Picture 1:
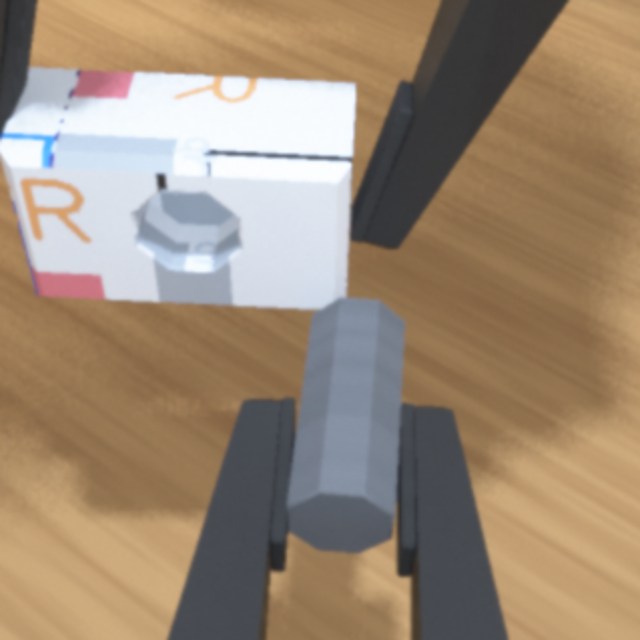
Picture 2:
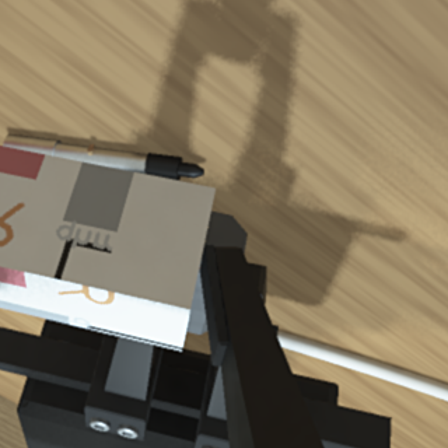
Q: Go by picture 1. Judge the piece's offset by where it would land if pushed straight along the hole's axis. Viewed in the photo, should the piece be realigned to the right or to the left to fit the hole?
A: Left

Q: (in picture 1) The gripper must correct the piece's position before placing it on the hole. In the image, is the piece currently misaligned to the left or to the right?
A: To the right

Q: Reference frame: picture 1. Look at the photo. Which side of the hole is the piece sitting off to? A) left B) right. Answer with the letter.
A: B

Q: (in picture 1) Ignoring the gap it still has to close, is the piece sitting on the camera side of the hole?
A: No

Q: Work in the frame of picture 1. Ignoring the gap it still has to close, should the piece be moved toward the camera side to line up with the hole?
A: Yes

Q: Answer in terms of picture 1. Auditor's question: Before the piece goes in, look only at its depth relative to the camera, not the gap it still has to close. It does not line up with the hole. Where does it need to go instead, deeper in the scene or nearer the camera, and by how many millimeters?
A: Nearer the camera, 14 mm

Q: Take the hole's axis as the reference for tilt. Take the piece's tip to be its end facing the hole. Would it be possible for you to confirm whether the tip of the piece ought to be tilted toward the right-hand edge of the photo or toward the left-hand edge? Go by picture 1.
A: It ought to be tilted toward the left-hand edge.

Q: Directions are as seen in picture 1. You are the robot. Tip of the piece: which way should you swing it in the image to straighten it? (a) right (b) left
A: b
